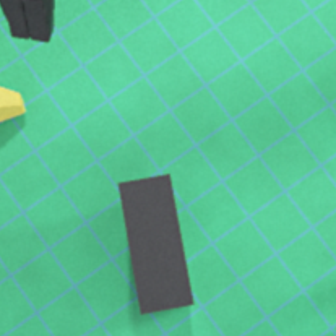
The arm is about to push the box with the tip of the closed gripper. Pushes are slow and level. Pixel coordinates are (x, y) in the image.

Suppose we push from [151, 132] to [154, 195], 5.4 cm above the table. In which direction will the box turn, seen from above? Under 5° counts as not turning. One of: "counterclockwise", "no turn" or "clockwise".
no turn
